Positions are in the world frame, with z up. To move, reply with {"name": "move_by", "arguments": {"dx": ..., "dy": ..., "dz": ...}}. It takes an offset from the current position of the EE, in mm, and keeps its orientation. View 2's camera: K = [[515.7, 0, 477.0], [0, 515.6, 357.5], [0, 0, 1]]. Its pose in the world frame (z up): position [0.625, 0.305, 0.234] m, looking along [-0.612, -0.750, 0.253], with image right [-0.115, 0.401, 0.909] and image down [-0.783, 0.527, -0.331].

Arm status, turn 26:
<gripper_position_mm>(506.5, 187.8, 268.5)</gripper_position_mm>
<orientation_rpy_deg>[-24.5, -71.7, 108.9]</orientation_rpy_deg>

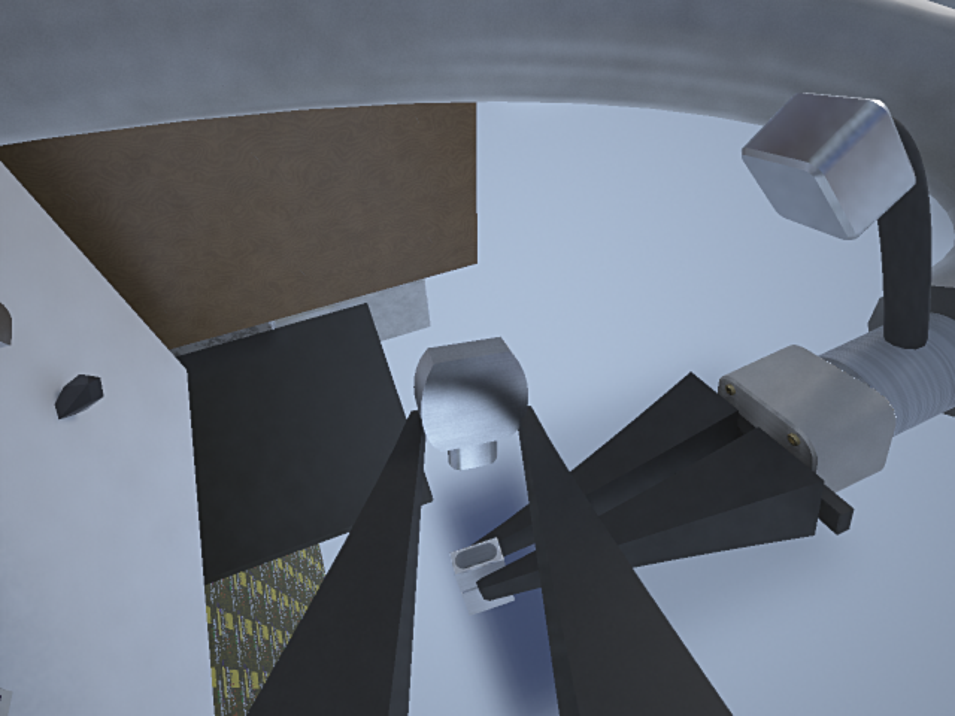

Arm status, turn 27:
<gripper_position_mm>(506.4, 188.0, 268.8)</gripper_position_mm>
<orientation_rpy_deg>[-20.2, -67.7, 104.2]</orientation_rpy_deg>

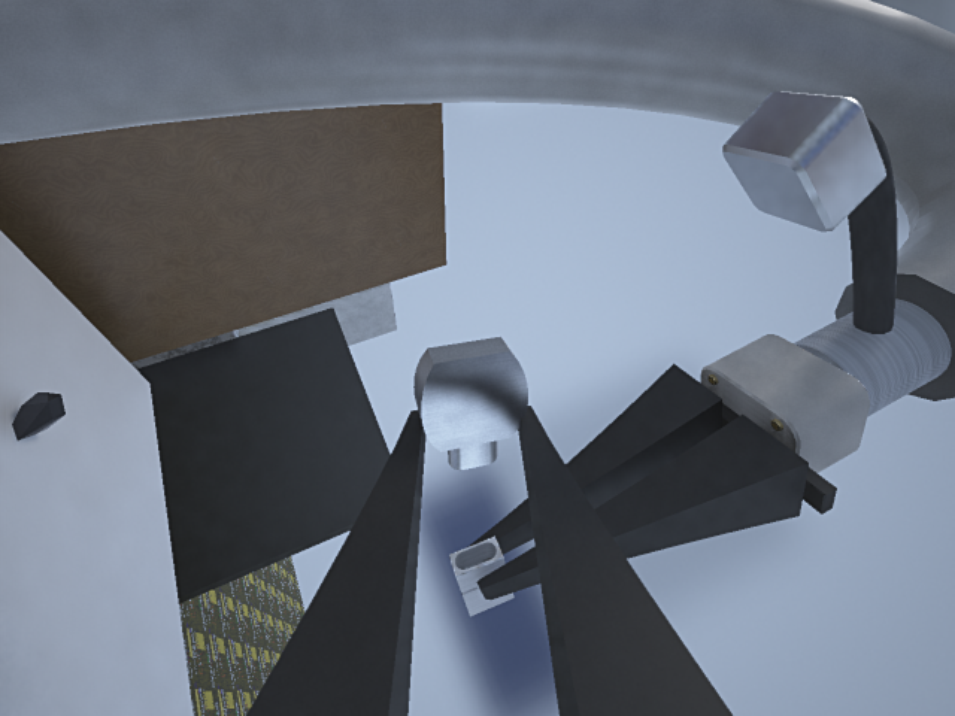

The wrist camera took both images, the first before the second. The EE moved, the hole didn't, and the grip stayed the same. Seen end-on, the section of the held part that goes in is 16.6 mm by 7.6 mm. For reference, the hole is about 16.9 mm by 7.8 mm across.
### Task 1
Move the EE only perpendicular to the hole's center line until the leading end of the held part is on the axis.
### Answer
{"name": "move_by", "arguments": {"dx": -0.4, "dy": -0.5, "dz": -8.5}}
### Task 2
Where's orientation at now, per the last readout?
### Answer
[-20.2, -67.7, 104.2]
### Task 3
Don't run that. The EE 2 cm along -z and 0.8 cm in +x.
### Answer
{"name": "move_by", "arguments": {"dx": 8.0, "dy": 0.0, "dz": -20.0}}
